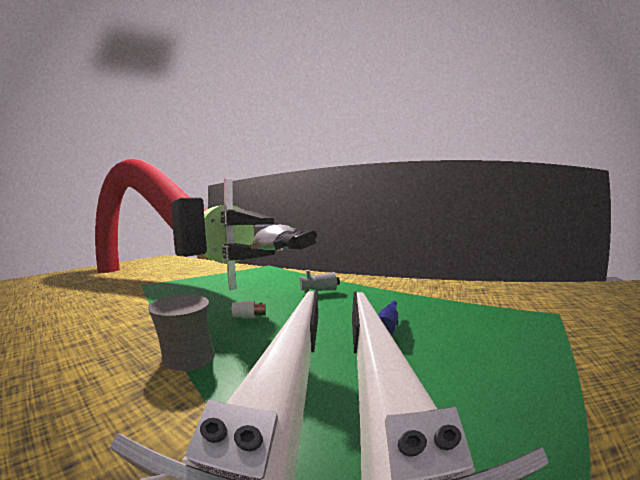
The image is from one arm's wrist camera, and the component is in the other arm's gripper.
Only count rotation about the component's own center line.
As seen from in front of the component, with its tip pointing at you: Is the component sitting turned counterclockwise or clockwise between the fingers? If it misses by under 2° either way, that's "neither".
Counterclockwise
